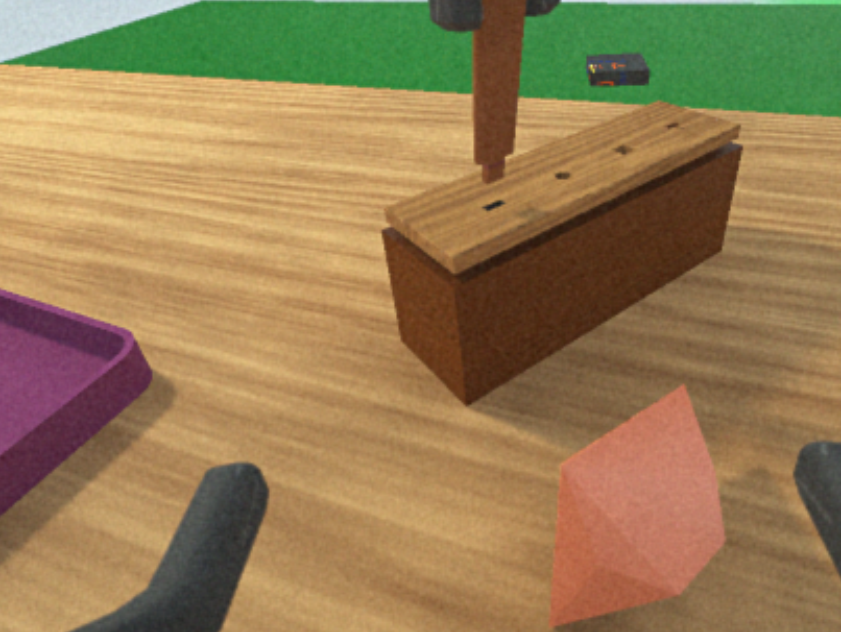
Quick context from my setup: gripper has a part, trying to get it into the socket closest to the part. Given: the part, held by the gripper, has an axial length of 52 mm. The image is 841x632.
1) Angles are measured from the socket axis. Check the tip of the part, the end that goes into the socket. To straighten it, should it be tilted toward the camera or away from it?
Toward the camera
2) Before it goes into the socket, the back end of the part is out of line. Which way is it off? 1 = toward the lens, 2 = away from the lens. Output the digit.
1
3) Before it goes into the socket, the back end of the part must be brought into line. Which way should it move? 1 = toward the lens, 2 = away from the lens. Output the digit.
2
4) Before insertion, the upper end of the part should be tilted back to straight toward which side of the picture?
Left
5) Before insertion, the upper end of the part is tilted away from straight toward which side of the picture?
Right
